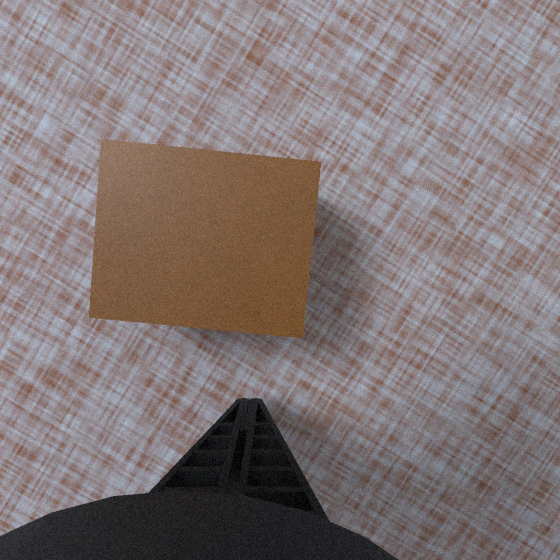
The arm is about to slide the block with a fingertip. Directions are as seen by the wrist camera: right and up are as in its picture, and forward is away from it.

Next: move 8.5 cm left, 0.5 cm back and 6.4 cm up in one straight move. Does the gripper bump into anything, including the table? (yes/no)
yes

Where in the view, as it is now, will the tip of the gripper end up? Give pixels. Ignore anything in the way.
(12, 248)

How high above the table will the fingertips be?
1.2 cm

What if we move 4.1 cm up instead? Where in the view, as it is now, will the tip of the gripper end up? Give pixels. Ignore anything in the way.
(249, 311)

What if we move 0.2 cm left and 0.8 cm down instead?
(244, 444)

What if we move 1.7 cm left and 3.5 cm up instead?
(203, 328)
